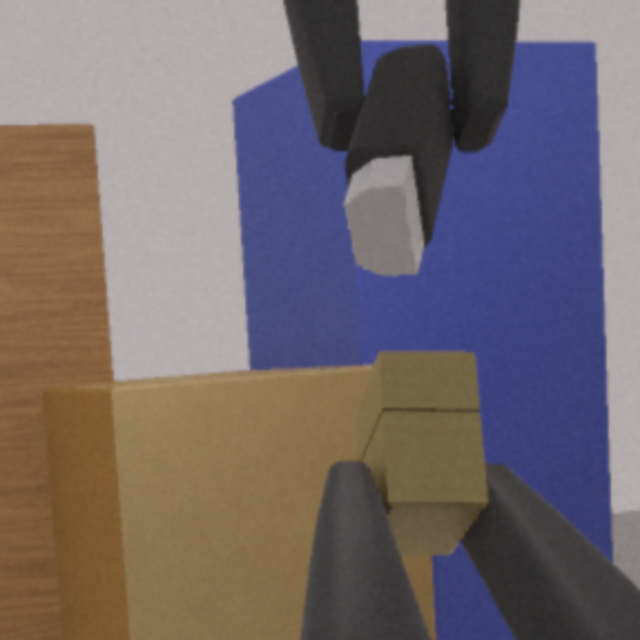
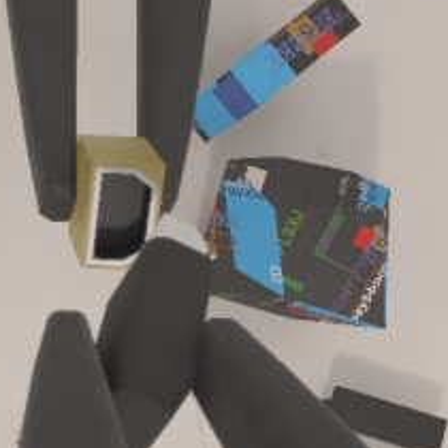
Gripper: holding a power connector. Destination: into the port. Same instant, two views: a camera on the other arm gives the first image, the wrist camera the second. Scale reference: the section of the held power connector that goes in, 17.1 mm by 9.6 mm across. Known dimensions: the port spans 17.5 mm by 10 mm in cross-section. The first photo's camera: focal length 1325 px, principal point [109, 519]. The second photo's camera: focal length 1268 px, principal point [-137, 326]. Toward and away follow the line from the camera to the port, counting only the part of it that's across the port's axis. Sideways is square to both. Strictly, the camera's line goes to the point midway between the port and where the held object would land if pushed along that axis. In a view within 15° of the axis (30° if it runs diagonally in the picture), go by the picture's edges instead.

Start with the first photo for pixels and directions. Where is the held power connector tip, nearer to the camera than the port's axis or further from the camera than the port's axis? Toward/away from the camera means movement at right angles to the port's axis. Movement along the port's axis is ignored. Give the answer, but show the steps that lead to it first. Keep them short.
The first photo: tip at [379, 233], port at [412, 383]
The second photo: tip at [166, 258], port at [122, 217]
Let g be the gap along the axis, d the offset away from the first photo's camera, and s the offset to the right in the first photo
s ≈ -3.4 mm
In the first photo it looks 24.2 mm out along the axis: 0.9 g - 0.43 d = 24.2
In the second photo it looks 9.9 mm out along the axis: 0.33 g + 0.67 d - 0.67 s = 9.9
Solving: g = 26.2 mm, d = -1.5 mm
=> Nearer
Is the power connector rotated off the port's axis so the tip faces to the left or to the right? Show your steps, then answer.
Tip at [379, 233]
30 mm back along its center line: [408, 128]
If it were straight, that would be at [370, 77]
The difference has a component of 34.8 px to the right
At about 6.07 px/mm, that's 34.8 / 6.07 = 5.7 mm
Its tail end leans asin(5.7 / 30) = 11° that way, so its tip points to the left
=> Left
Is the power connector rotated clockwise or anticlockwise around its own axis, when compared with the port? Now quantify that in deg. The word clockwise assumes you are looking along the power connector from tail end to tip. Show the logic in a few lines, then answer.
Across its tip, its midline runs from [350, 234] to [410, 231]
Matched to the port, that would run from [350, 226] to [409, 239]
So it's rolled about 19° clockwise
=> 19° clockwise
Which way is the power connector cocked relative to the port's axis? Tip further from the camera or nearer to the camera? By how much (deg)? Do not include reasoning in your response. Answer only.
22° nearer
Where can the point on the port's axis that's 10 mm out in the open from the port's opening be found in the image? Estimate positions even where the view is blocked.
[408, 325]
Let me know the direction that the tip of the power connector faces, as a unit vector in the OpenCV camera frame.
[-0.29, 0.74, -0.61]
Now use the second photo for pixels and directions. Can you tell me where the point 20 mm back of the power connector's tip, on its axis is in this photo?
[149, 330]
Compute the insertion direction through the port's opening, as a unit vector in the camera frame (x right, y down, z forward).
[0.04, -0.37, 0.93]
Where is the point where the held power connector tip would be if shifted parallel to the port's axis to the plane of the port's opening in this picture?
[141, 215]
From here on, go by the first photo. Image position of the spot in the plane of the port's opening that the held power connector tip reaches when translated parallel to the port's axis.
[389, 381]
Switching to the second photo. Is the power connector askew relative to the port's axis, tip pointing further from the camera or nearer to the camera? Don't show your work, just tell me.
Nearer
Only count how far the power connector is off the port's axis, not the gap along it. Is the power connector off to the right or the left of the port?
It's off to the right.
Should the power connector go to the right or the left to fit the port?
It should go to the left.
